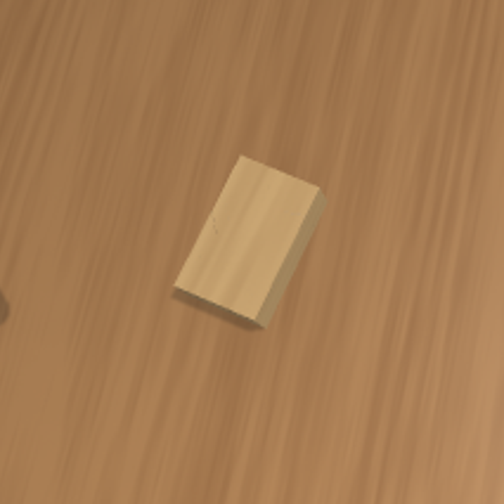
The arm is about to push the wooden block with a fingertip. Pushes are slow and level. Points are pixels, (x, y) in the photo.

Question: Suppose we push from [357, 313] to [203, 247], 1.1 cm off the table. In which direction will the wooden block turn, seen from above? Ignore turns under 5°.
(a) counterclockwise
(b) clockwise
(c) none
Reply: b
